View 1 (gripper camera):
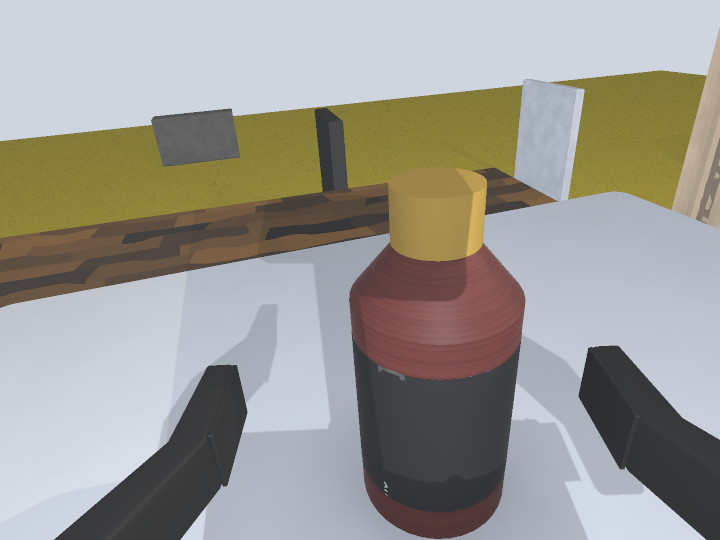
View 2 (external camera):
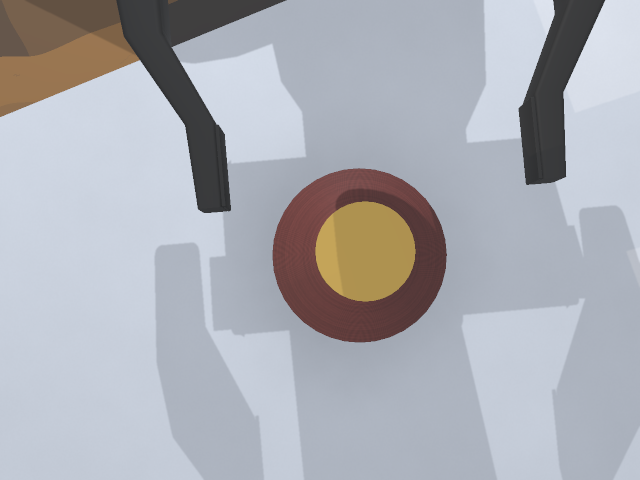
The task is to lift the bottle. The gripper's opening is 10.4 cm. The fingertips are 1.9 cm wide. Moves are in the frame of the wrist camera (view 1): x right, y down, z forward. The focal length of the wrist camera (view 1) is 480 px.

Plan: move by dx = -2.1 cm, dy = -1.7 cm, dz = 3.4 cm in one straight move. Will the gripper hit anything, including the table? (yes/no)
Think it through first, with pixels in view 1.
Path of the gripper's tip: (411, 380) to (346, 315)
Height above the table: 6.8 cm to 6.8 cm
After 3.0 cm, a finger hits the bottle at (515, 361).
Answer: yes

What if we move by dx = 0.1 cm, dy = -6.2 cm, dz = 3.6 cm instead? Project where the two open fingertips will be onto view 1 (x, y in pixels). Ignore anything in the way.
(267, 204) and (539, 188)

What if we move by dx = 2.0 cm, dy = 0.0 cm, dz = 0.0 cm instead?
(307, 388) and (648, 372)
